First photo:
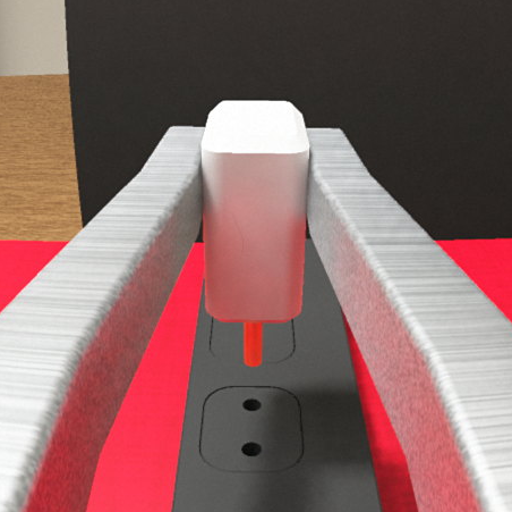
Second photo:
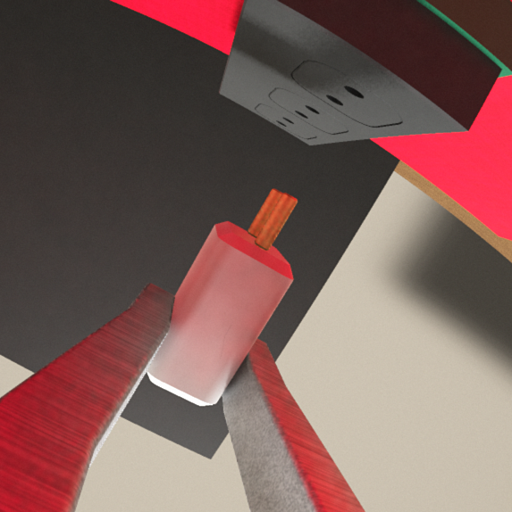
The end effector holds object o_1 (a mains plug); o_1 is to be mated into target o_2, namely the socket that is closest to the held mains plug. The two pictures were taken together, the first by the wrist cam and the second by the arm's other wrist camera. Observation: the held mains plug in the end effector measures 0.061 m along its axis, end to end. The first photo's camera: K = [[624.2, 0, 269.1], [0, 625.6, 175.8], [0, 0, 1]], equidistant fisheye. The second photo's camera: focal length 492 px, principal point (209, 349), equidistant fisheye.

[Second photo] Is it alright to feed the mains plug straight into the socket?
Yes. It's lined up and straight, so push it straight in.
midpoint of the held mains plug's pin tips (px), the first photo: (253, 340)
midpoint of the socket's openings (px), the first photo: (251, 426)
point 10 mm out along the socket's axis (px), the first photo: (251, 401)
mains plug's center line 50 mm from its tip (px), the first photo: (255, 162)
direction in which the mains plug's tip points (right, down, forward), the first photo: [-0.02, 0.93, 0.37]
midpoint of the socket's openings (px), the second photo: (343, 96)
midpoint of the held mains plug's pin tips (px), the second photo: (284, 193)
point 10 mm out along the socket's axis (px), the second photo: (326, 125)
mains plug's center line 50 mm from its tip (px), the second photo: (196, 344)
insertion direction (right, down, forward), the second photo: [0.48, -0.82, -0.32]
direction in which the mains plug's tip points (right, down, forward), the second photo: [0.49, -0.81, -0.32]
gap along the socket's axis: 32.2 mm
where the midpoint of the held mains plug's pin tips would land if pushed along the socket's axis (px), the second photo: (342, 95)
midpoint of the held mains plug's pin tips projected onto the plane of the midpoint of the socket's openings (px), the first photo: (252, 426)
